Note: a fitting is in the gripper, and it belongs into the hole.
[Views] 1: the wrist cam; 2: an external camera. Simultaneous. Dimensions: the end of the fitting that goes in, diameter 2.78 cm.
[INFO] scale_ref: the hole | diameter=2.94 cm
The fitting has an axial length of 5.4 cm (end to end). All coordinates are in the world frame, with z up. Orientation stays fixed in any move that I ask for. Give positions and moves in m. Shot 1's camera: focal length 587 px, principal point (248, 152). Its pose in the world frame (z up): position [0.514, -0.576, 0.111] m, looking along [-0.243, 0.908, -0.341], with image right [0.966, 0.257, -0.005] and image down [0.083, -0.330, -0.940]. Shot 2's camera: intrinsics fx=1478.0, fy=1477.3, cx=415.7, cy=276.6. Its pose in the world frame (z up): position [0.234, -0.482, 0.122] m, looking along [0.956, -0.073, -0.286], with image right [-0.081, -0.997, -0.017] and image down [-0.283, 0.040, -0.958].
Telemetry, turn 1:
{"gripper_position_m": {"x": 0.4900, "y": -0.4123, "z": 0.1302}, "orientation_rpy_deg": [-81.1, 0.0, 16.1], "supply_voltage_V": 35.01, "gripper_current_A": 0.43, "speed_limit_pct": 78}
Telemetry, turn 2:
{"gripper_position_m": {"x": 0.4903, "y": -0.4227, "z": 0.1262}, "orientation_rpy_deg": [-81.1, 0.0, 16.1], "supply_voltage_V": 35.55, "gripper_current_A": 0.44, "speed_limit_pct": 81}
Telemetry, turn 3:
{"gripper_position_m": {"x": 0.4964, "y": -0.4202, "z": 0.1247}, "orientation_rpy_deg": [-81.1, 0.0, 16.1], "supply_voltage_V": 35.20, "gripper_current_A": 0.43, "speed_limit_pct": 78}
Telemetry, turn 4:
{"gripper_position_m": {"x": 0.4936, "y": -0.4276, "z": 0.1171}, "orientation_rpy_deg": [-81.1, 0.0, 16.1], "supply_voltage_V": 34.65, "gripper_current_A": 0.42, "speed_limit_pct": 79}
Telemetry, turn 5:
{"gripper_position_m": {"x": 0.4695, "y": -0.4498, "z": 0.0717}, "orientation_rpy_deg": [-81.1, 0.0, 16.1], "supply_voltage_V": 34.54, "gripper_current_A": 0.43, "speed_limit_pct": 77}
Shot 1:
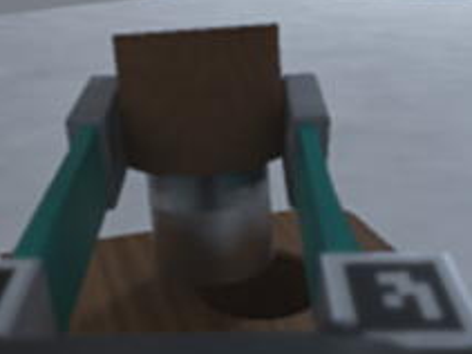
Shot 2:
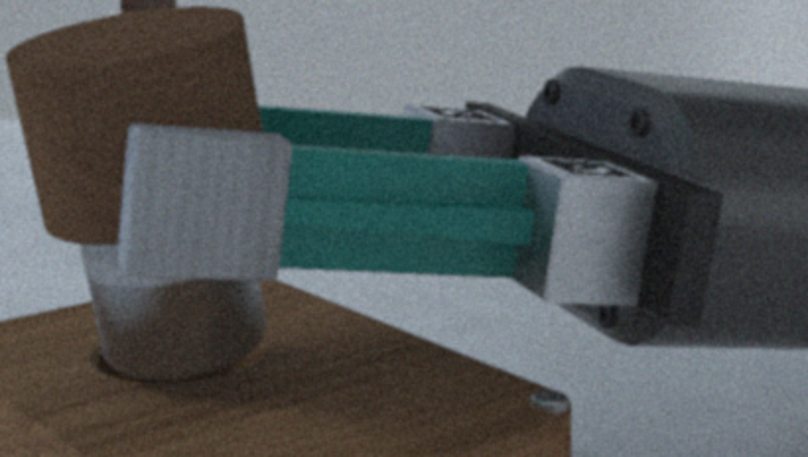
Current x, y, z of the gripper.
{"x": 0.4695, "y": -0.4498, "z": 0.0717}

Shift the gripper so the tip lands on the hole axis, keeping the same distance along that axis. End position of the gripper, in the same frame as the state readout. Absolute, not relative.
{"x": 0.4797, "y": -0.4476, "z": 0.0717}
